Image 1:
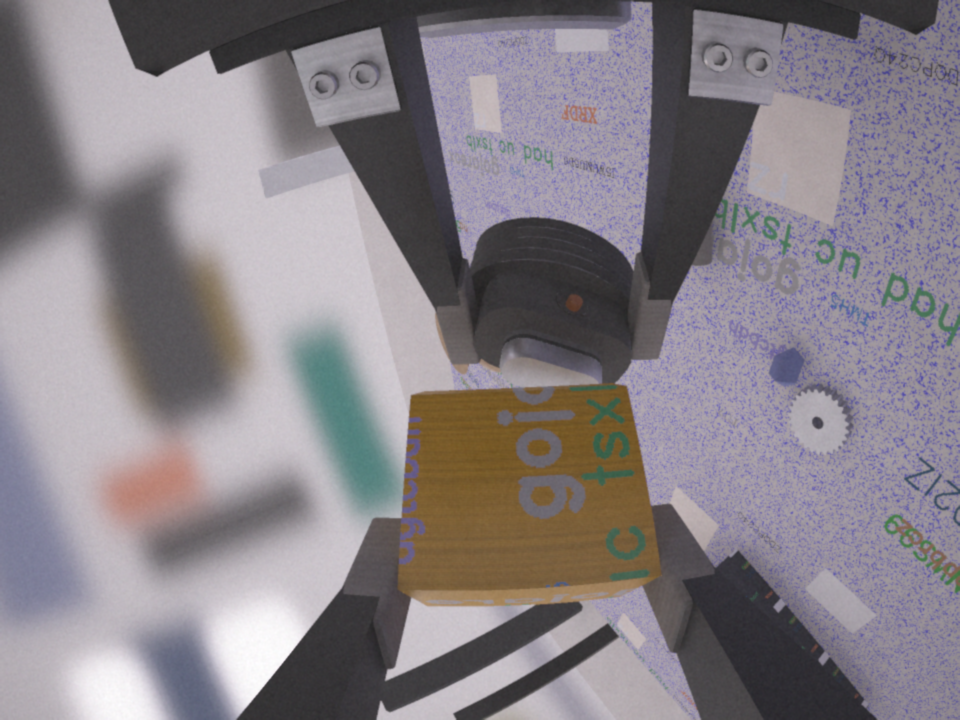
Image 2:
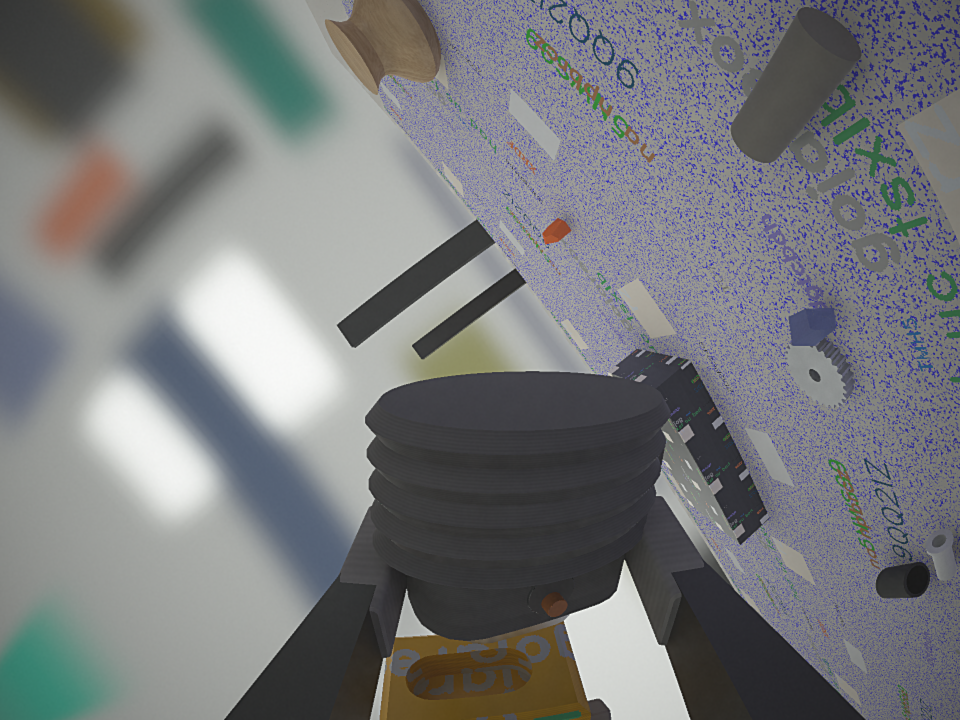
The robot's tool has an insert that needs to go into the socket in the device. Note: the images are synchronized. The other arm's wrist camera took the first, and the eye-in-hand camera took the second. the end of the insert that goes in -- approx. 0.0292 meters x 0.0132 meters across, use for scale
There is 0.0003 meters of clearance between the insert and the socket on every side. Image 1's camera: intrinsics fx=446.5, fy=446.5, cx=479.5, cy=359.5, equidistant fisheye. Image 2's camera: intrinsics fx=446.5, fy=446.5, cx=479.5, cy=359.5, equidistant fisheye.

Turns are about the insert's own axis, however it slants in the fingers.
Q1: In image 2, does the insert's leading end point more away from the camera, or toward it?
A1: Away
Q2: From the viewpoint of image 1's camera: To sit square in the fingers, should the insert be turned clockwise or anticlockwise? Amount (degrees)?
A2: Anticlockwise, 23°
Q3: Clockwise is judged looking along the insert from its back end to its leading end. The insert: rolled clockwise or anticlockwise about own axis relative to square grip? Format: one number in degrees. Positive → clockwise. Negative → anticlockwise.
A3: -23
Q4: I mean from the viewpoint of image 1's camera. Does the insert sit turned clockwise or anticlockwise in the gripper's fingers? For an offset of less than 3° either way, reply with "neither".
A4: Clockwise
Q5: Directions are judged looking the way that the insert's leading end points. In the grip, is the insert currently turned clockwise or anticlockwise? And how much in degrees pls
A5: Anticlockwise, 23°
